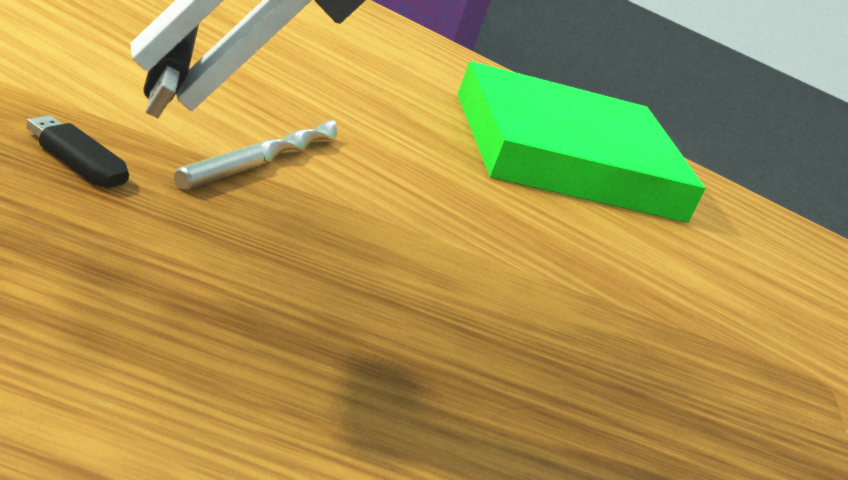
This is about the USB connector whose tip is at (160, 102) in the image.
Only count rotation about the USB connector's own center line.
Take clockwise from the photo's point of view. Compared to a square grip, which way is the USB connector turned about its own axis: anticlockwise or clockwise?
Anticlockwise
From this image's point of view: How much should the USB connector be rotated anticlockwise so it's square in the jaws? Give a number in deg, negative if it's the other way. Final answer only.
-17.6
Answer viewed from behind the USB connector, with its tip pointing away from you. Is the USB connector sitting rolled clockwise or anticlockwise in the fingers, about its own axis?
Clockwise
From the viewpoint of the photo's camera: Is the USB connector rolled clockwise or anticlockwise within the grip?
Anticlockwise
